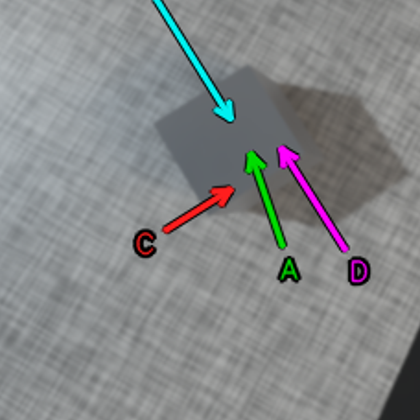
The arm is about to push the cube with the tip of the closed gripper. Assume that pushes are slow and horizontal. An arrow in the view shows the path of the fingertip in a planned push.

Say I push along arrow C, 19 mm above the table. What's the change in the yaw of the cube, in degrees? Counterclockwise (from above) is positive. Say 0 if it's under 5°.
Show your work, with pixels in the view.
The push goes from (165, 229) to (229, 190).
In the view, it goes mostly right.
The center of mass is at (246, 142).
The push's line passes below the center of mass.
Pushing right, below the center of mass, turns it counterclockwise.
Answer: 18
